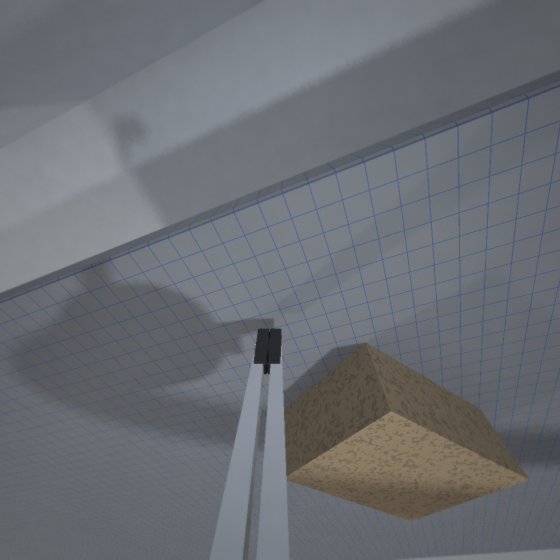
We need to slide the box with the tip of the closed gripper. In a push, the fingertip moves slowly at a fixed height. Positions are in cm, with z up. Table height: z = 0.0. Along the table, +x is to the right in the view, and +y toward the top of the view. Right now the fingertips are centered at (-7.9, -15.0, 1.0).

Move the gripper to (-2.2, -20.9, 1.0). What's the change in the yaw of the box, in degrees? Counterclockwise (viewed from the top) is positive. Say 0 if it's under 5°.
0
